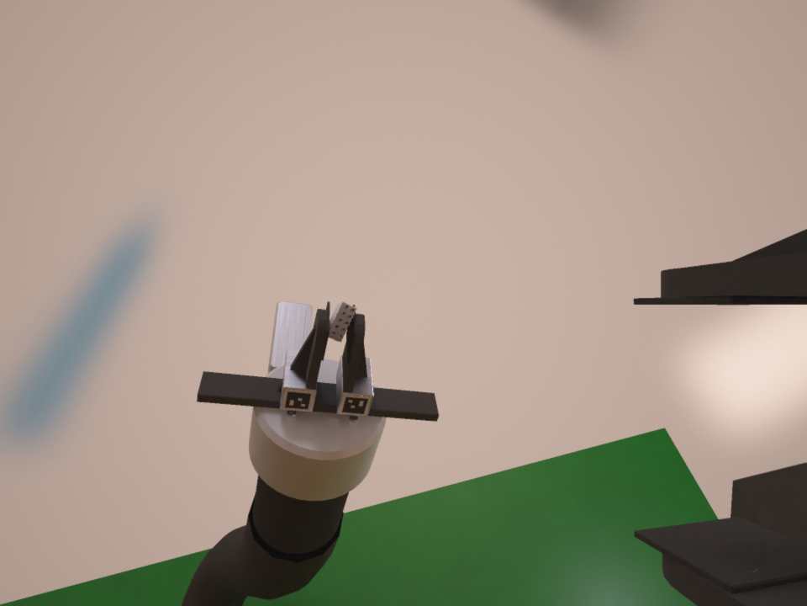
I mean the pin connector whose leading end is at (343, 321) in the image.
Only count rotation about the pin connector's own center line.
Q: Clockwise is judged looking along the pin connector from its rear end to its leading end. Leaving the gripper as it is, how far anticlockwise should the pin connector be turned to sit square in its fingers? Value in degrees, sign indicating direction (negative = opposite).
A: -19

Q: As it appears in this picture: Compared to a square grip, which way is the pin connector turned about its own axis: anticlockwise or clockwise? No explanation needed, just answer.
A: clockwise

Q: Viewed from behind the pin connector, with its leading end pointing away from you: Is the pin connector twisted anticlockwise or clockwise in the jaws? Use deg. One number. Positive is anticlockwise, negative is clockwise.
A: 19
